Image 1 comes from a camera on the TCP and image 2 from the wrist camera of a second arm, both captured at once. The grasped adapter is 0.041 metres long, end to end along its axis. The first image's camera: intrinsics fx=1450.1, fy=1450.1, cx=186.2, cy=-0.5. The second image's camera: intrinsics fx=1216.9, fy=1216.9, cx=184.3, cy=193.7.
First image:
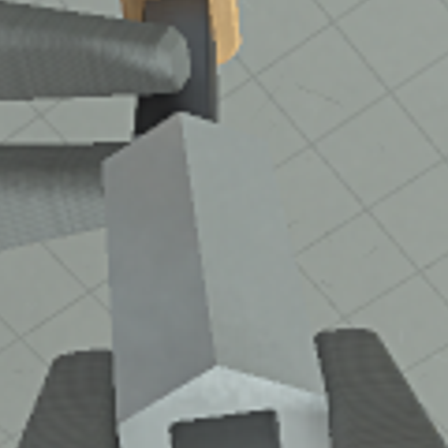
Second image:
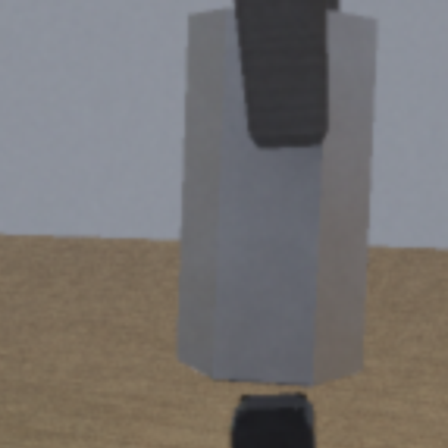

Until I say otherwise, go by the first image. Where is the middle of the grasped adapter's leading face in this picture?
(189, 187)
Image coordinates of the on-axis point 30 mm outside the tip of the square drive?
(174, 329)
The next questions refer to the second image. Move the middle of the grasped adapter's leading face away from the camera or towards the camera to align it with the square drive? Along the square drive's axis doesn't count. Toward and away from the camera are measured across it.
Towards
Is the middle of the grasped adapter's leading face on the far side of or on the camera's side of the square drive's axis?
Far side
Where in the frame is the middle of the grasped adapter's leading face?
(268, 367)
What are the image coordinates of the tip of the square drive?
(271, 401)
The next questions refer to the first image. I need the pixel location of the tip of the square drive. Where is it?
(177, 174)
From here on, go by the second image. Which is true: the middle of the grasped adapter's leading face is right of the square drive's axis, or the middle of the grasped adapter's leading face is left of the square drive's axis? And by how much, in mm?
0 mm
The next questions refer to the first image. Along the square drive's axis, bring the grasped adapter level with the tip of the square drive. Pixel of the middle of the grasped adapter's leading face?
(189, 171)
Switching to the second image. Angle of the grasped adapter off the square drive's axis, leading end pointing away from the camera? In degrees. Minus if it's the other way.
-3.9
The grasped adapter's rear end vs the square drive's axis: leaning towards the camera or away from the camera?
Away
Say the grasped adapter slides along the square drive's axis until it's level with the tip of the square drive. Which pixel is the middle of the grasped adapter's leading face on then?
(270, 397)
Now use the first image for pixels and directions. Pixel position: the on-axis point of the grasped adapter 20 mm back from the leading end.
(205, 303)
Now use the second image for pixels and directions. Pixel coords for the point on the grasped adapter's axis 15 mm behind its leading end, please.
(273, 239)
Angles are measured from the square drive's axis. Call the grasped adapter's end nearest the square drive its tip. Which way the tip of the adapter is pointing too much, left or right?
It points too much to the left.
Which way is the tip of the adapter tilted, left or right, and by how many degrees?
Left, 6.2 degrees
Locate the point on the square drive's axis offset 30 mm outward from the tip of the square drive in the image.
(253, 143)
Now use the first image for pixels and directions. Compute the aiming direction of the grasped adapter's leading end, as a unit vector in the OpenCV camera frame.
[-0.08, -0.48, 0.87]
